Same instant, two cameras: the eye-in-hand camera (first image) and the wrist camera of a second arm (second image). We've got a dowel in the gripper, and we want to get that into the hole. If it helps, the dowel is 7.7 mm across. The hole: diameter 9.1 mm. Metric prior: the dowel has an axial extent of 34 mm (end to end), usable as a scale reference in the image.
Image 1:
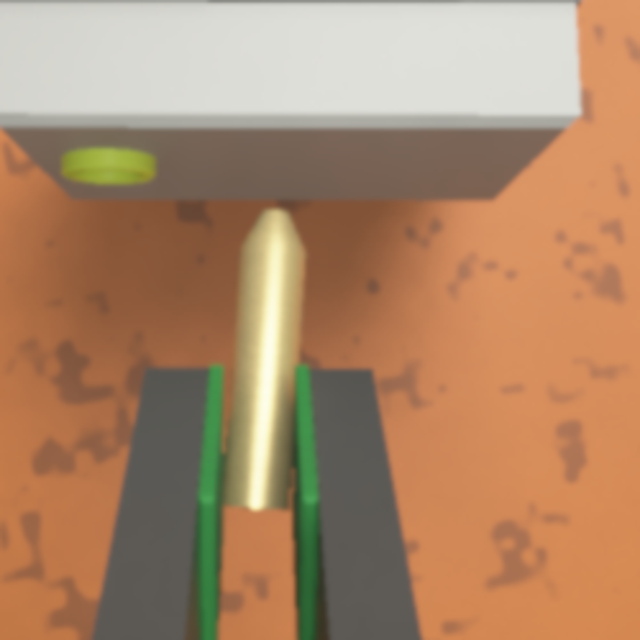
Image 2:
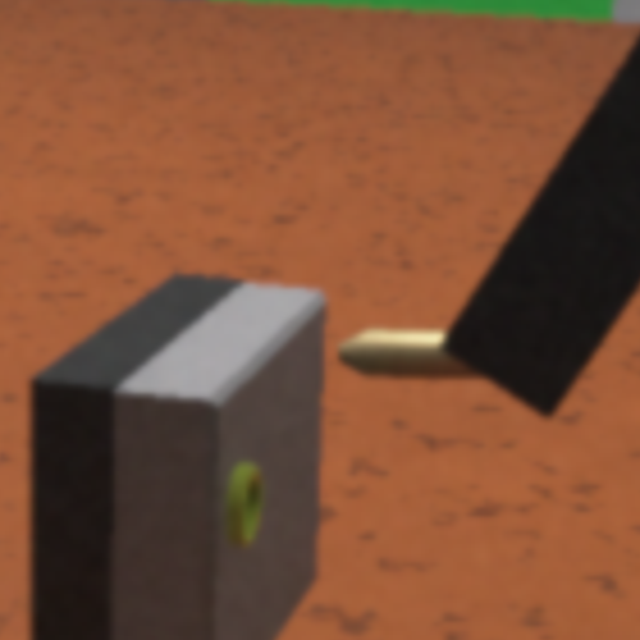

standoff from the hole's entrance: 8.0 mm
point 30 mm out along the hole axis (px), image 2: (444, 525)
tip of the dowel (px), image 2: (340, 353)
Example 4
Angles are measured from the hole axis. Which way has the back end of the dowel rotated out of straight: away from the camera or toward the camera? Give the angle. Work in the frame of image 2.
Toward the camera, 5°
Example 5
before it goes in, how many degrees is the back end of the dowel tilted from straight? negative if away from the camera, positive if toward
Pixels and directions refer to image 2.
+5°
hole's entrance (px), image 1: (108, 176)
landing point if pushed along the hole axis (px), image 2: (292, 348)
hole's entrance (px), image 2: (252, 506)
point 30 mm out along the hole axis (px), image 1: (101, 402)
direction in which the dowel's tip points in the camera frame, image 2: [-0.99, -0.02, 0.17]
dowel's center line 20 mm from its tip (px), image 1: (263, 383)
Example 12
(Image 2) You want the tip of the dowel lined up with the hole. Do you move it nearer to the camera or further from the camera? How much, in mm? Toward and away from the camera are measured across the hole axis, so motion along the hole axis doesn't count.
15.9 mm nearer
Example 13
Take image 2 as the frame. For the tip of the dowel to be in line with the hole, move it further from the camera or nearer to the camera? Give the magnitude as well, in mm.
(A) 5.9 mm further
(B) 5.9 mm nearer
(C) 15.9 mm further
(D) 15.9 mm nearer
D
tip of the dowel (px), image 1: (275, 213)
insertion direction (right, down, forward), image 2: [-0.99, -0.09, 0.09]
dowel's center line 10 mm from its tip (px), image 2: (400, 354)
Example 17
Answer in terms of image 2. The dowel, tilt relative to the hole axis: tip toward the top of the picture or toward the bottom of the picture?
down
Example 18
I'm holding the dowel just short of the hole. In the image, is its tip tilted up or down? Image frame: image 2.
Down
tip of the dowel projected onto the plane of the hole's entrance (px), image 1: (275, 147)
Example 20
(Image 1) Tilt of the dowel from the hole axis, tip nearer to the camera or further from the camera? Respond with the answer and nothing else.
further
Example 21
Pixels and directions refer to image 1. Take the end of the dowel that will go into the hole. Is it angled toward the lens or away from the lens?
Away from the lens
